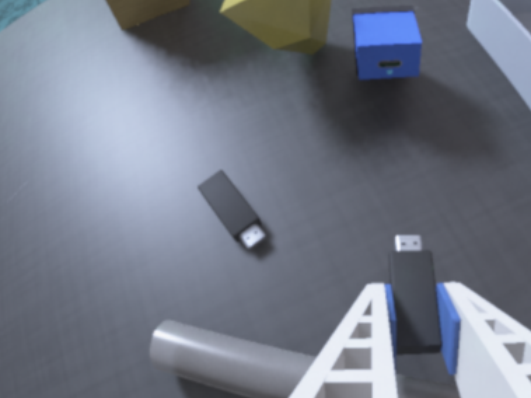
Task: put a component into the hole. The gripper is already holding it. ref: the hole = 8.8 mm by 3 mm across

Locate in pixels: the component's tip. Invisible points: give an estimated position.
x=408, y=237

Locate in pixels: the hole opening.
x=389, y=63

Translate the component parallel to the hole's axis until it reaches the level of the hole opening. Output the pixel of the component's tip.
x=383, y=67

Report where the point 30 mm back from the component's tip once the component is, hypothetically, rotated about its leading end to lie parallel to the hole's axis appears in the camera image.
x=420, y=331

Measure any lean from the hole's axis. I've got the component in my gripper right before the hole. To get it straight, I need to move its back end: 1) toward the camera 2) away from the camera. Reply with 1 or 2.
2

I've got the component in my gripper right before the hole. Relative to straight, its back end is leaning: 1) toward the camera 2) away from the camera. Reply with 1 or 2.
1

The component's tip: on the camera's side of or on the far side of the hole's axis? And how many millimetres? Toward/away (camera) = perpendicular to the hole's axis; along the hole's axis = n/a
far side, 1.6 mm

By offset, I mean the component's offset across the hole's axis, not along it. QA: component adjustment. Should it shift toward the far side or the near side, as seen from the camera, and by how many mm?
Near side, 1.6 mm

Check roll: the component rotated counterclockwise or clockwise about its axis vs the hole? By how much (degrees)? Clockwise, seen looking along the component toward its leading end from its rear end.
clockwise, 1 degree
